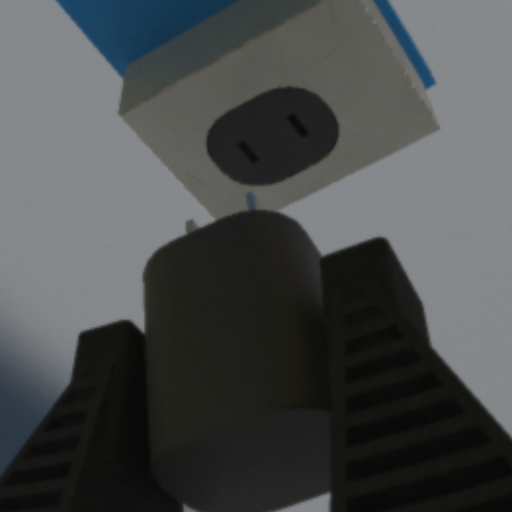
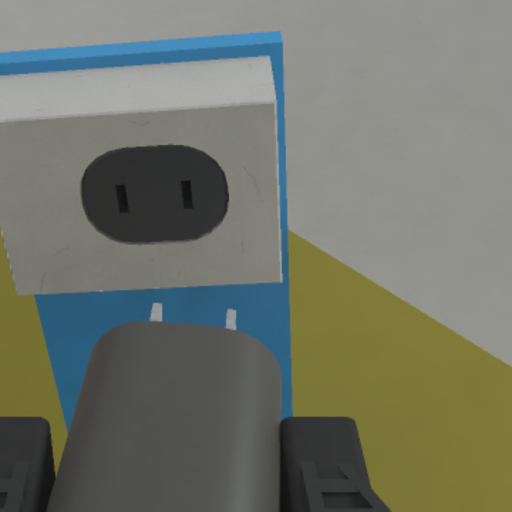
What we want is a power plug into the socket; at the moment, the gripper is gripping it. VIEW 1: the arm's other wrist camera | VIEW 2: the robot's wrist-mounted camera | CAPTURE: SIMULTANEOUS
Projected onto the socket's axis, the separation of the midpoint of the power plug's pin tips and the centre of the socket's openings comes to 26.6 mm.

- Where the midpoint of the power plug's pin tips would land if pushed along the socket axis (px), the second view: [195, 227]
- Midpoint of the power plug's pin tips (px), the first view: [226, 216]
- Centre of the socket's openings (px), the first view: [272, 139]
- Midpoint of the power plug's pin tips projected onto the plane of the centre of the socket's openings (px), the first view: [224, 130]
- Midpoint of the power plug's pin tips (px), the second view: [194, 318]
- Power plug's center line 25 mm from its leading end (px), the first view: [241, 315]
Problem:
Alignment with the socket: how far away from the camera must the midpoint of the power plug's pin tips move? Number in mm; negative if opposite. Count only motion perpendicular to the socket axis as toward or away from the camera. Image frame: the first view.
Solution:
3
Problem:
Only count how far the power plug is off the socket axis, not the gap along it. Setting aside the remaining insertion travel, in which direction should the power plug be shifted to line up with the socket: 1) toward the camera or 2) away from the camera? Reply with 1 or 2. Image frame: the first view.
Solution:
2
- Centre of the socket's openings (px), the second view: [154, 196]
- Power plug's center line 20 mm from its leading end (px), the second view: [181, 406]
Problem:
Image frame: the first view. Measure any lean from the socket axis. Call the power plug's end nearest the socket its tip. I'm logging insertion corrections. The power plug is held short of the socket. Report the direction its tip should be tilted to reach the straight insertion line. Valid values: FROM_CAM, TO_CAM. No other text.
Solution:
TO_CAM
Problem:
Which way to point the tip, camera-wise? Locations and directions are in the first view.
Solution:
Toward the camera.
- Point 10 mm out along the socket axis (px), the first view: [275, 168]
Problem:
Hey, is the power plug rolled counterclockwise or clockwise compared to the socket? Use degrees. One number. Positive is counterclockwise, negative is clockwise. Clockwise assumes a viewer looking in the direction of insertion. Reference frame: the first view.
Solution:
-6
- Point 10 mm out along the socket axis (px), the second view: [151, 227]
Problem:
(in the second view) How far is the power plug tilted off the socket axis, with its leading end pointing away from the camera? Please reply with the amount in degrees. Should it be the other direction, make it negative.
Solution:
0
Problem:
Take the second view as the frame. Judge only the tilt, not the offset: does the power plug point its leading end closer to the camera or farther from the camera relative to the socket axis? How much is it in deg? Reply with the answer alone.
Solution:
0°
